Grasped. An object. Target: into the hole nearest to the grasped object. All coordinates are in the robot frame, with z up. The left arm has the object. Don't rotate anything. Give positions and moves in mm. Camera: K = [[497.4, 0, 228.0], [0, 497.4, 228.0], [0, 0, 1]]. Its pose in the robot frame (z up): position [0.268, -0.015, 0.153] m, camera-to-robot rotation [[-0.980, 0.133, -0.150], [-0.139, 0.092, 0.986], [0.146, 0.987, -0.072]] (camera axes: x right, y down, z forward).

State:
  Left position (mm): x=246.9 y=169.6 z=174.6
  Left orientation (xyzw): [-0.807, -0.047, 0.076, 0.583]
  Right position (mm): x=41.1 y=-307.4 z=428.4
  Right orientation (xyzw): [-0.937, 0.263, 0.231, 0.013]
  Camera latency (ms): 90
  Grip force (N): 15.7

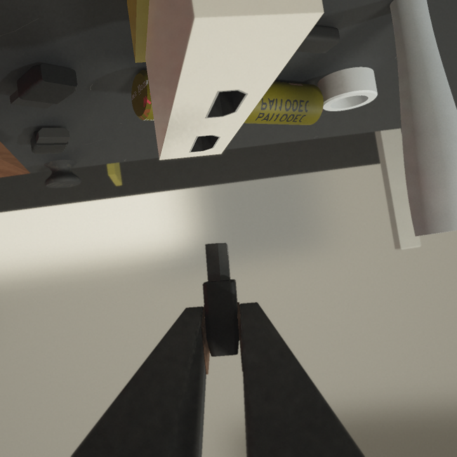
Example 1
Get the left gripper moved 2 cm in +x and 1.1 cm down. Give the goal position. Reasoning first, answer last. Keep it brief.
Now at x=246.9 y=169.6 z=174.6
Move by x=20.0 y=0.0 z=-11.0
x: 246.9 + 20.0 = 266.9
y: 169.6 + 0.0 = 169.6
z: 174.6 - 11.0 = 163.6
Answer: x=266.9 y=169.6 z=163.6
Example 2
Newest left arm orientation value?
[-0.807, -0.047, 0.076, 0.583]
